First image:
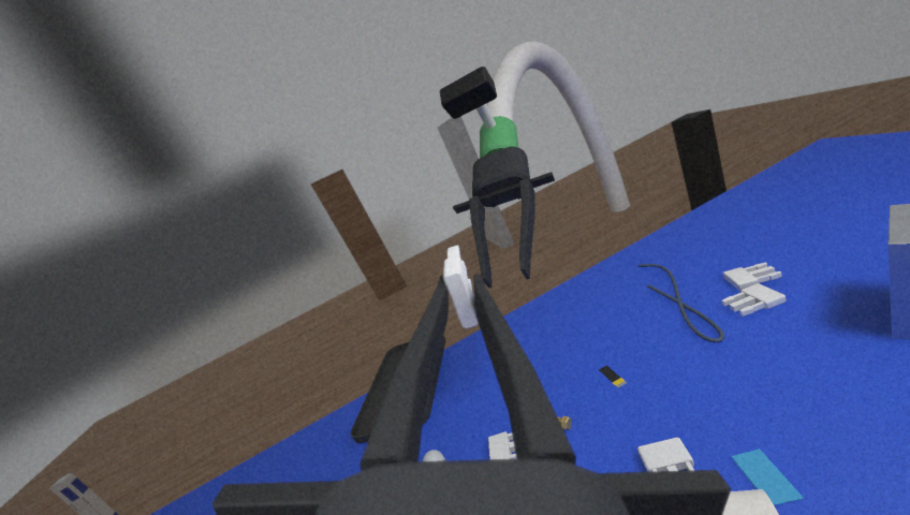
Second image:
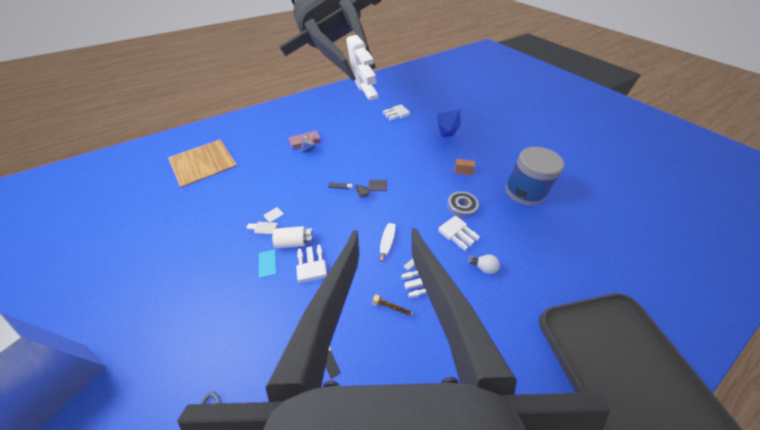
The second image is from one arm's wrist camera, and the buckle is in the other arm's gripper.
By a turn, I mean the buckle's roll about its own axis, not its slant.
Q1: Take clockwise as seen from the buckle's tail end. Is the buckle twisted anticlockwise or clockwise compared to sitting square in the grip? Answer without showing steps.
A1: anticlockwise
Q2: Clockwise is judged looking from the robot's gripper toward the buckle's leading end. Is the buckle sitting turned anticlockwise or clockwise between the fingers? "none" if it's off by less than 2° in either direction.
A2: anticlockwise
